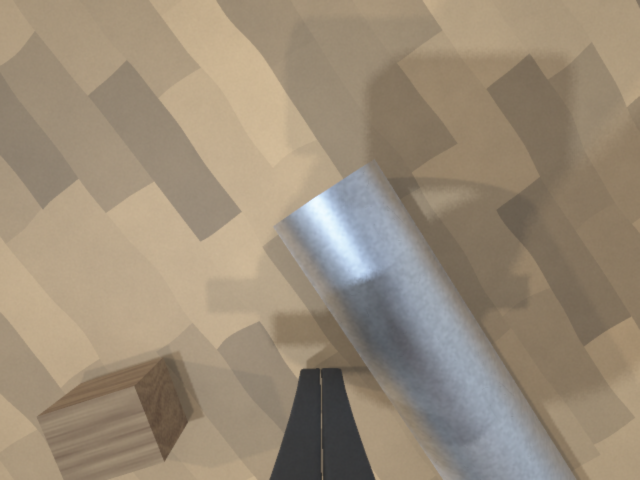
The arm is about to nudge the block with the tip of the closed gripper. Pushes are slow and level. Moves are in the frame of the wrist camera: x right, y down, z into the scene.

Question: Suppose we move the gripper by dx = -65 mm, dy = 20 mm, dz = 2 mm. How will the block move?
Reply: It slides, and turns clockwise by about 35° (seen from above).
